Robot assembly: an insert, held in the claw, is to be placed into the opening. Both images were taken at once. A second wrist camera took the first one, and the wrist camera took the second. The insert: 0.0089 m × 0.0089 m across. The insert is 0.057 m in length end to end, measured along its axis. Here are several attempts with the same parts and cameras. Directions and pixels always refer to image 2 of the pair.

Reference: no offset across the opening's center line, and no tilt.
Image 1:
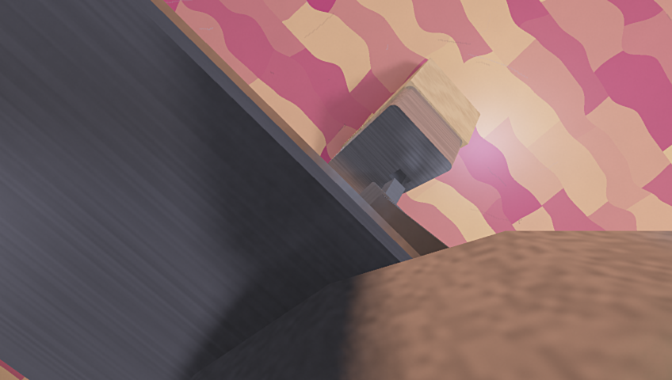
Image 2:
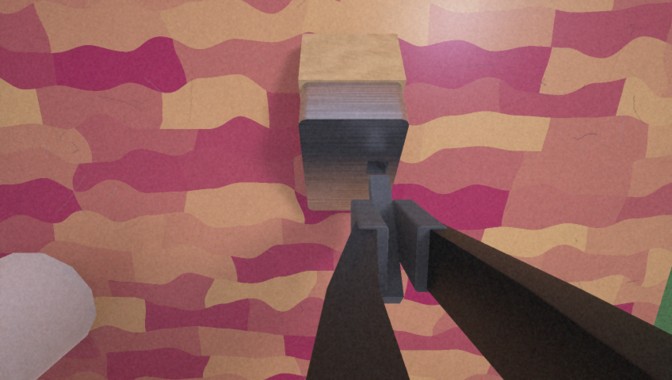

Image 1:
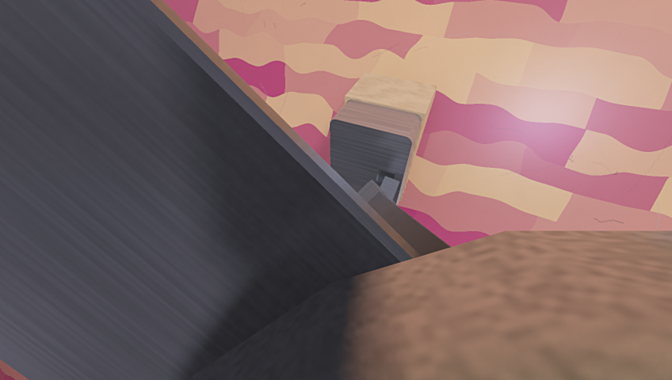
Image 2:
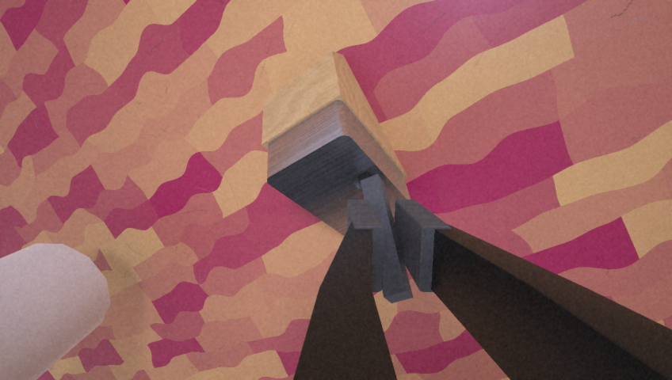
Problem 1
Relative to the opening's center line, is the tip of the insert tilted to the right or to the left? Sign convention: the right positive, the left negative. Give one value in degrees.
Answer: 0.0
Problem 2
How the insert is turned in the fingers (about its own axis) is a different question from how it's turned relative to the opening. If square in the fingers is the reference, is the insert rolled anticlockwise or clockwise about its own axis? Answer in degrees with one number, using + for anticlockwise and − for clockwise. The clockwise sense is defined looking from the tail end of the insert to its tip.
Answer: 28.0
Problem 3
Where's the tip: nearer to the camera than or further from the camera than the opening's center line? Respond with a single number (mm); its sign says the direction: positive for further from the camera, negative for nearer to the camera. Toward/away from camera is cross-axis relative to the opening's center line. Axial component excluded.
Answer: -0.9
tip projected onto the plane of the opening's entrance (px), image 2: (371, 177)

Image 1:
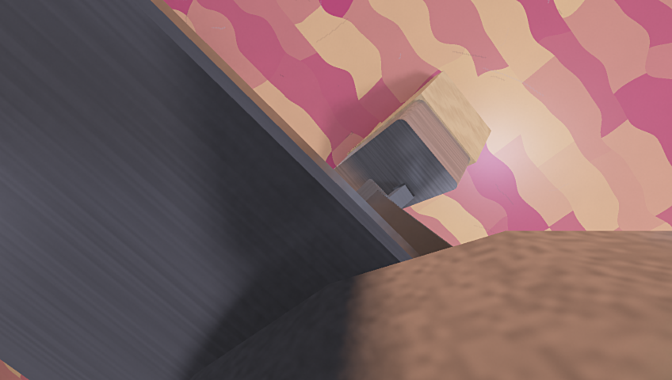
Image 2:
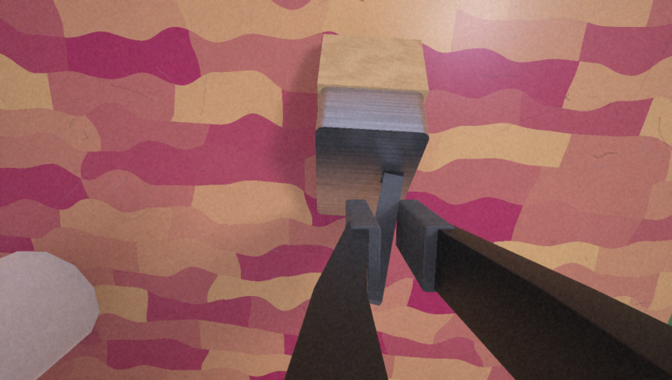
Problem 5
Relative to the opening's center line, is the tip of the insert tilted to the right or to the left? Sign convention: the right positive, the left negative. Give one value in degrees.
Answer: 11.6
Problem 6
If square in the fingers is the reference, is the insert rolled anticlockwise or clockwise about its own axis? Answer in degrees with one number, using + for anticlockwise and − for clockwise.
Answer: 0.9
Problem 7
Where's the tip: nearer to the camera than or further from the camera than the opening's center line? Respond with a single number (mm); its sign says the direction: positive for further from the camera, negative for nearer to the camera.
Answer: -2.3
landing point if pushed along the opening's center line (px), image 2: (392, 174)
